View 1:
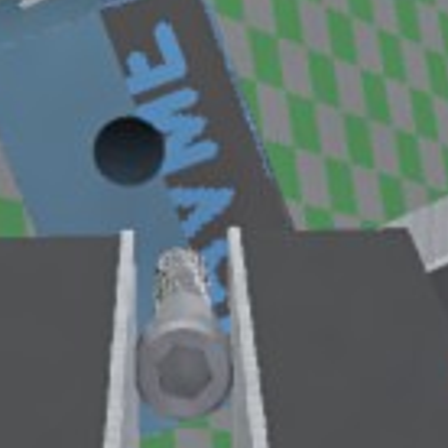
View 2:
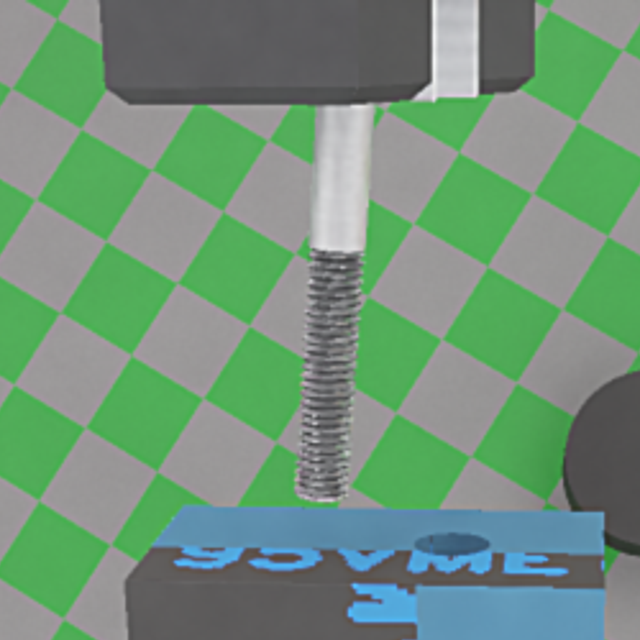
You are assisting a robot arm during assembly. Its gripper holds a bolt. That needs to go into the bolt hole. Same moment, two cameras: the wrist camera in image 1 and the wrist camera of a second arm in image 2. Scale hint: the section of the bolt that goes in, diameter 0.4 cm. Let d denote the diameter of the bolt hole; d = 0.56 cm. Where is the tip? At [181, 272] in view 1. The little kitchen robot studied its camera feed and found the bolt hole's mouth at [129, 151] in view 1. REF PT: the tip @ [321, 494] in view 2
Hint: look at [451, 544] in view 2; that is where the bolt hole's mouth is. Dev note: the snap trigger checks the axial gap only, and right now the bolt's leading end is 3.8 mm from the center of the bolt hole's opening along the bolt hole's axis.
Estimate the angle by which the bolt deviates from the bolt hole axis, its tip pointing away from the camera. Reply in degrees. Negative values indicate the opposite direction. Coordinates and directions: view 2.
1.2
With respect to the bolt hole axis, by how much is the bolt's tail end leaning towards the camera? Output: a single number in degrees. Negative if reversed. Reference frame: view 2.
1.2
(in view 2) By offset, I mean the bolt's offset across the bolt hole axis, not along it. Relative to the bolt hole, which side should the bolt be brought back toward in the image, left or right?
Right
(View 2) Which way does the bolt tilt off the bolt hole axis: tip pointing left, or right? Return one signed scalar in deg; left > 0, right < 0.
5.3
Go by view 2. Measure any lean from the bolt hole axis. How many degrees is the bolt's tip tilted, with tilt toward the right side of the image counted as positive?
-5.3°
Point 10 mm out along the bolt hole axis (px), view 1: [129, 181]
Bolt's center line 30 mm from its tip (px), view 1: [183, 360]
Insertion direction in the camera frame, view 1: [-0.03, -0.20, 0.98]
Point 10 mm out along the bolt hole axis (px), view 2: [451, 409]
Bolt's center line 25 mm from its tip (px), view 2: [343, 135]
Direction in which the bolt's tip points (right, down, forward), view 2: [-0.07, 0.92, 0.38]
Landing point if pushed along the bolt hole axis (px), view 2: [322, 544]
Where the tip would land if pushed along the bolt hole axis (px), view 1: [180, 259]
